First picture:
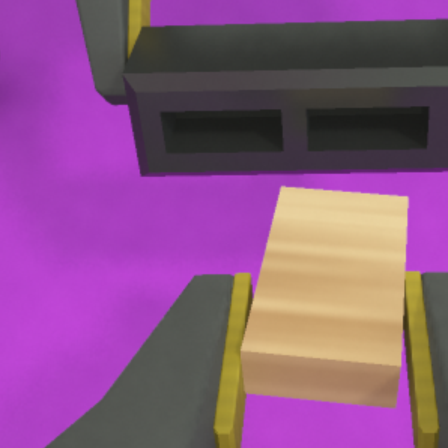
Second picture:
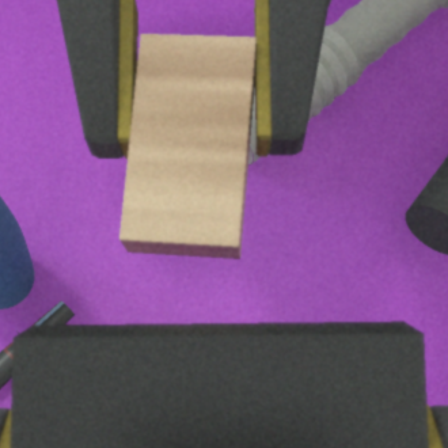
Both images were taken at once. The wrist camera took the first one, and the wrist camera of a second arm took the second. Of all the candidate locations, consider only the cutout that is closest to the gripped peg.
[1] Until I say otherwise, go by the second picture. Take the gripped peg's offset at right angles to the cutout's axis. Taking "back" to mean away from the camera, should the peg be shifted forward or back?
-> forward
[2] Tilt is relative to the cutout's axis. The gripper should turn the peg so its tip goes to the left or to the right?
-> So the tip goes to the right.
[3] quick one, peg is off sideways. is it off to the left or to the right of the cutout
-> to the right
